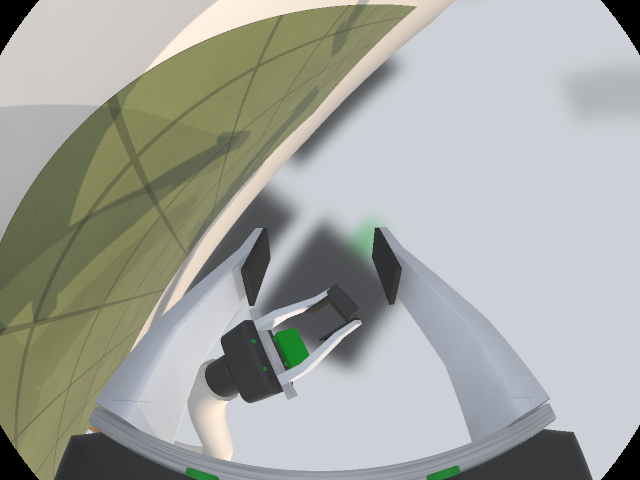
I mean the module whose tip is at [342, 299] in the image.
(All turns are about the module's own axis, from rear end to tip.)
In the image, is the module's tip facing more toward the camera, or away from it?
toward
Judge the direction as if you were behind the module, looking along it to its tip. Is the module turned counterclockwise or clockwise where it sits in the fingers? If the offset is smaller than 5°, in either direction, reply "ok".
clockwise
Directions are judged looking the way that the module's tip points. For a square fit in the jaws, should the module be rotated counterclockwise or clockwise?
counterclockwise
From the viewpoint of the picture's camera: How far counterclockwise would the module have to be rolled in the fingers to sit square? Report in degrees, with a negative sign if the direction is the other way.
-12
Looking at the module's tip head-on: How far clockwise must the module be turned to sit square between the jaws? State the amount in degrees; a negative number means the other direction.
12
